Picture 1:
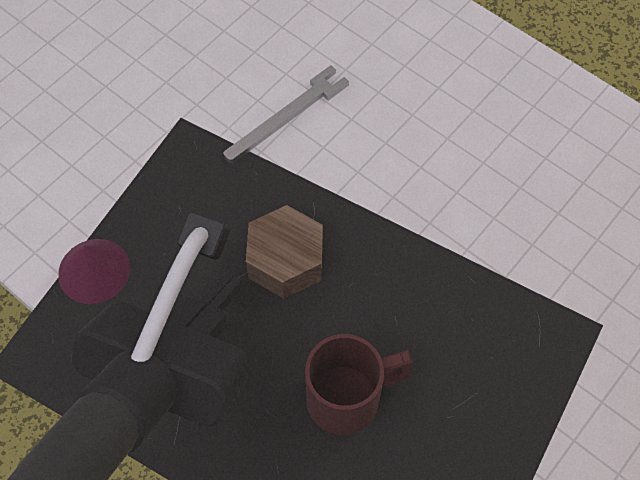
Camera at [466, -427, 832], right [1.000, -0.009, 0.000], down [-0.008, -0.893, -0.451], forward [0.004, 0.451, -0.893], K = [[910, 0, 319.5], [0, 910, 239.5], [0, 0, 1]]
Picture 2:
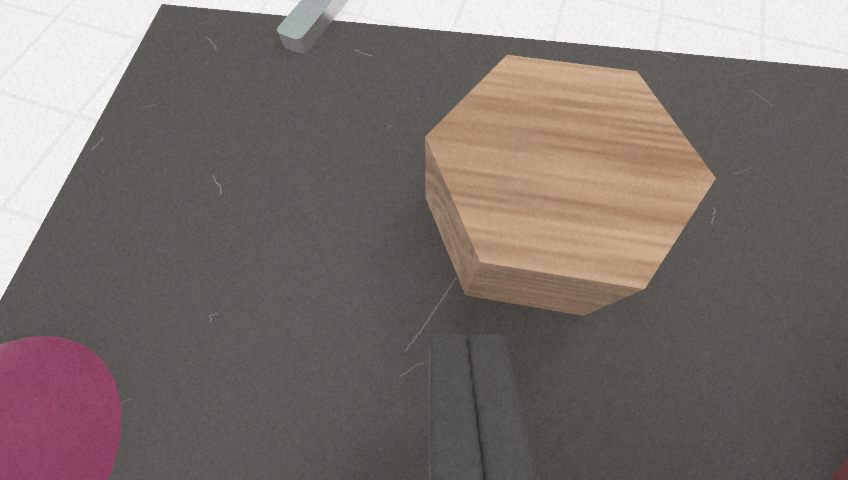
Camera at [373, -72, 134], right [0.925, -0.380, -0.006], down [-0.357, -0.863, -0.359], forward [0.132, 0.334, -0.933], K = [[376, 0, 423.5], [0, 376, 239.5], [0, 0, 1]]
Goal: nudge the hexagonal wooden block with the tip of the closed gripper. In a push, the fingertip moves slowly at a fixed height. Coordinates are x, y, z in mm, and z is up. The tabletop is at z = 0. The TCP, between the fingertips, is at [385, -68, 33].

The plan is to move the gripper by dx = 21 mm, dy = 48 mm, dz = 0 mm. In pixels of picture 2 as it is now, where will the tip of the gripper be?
[461, 174]

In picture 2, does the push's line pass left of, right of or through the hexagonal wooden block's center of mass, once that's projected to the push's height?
Left of it

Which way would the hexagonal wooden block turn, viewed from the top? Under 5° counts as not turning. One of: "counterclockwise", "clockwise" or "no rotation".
clockwise
